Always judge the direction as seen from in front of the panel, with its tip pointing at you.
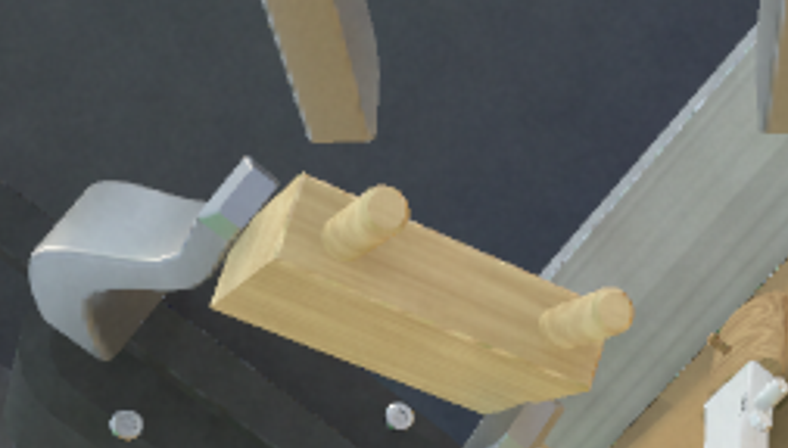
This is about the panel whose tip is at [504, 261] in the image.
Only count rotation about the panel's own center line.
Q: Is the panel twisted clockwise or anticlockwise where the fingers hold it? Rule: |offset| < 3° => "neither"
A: anticlockwise
